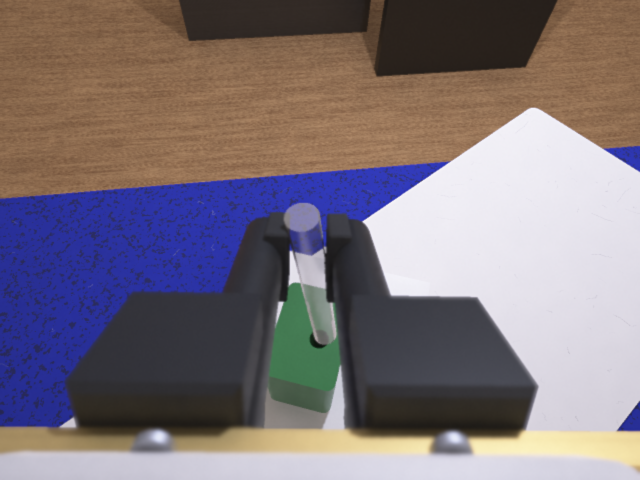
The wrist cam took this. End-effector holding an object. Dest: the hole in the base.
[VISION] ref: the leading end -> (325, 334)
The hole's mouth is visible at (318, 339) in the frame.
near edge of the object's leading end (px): (324, 344)
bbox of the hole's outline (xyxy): [309, 330, 328, 348]
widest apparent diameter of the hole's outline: 19 px
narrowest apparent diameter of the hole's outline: 18 px
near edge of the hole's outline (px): (318, 348)
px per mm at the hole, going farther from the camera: 1.8
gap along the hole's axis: 0.045 m
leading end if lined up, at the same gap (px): (321, 302)
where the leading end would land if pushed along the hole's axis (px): (322, 367)
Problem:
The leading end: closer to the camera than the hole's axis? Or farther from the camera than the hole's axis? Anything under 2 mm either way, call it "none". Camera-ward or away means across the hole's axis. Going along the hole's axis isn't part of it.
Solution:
closer
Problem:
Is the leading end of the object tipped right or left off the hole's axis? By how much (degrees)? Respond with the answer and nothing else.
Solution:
right, 6.4°
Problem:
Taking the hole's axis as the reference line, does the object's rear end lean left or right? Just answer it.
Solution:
left
